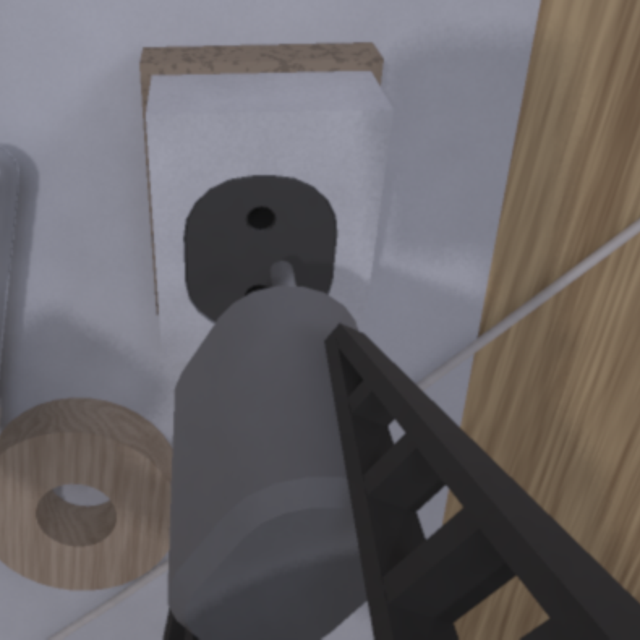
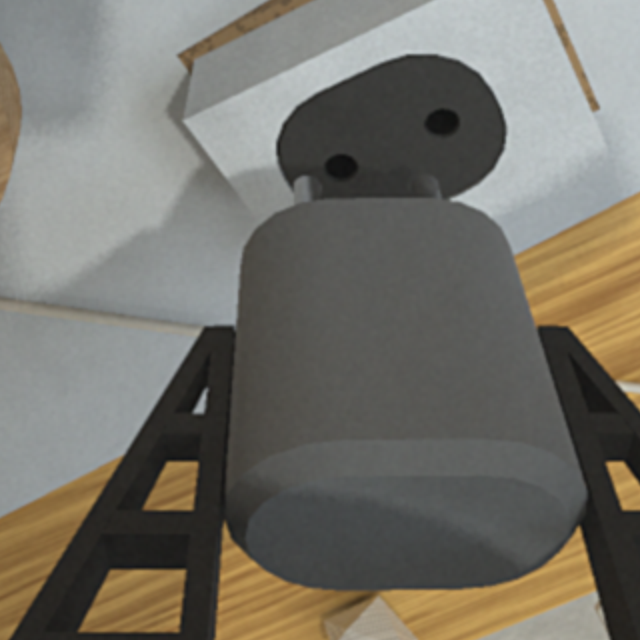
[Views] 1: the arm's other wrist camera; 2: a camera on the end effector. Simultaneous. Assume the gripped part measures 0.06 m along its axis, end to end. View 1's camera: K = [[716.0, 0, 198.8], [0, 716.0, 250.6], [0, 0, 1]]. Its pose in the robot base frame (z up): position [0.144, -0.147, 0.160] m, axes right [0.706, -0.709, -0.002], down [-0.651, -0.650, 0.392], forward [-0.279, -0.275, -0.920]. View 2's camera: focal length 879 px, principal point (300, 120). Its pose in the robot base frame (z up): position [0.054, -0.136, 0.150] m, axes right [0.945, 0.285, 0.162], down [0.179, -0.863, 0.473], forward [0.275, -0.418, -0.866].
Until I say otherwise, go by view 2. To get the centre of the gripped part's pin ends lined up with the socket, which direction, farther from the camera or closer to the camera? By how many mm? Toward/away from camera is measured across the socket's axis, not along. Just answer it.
0.5 mm closer
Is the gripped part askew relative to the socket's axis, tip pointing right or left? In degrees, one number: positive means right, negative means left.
-0.4
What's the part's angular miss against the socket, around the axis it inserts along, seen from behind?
28.9 degrees clockwise
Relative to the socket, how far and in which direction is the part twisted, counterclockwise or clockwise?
It's twisted 28.9° clockwise.
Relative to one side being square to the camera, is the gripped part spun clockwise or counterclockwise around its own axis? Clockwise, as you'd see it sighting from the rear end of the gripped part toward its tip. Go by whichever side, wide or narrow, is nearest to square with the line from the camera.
clockwise
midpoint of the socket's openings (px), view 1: (259, 259)
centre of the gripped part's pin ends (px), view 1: (256, 303)
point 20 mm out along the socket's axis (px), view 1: (267, 320)
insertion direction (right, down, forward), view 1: [0.00, -0.55, 0.83]
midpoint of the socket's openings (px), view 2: (390, 146)
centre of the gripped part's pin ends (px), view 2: (365, 184)
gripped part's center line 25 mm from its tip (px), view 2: (378, 295)
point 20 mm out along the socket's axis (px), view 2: (402, 223)
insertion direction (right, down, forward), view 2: [0.00, -0.55, 0.83]
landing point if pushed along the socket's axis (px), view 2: (362, 152)
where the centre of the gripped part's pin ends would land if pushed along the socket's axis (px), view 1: (253, 278)
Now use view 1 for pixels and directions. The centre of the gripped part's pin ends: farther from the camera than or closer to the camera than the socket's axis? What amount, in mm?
4.6 mm farther
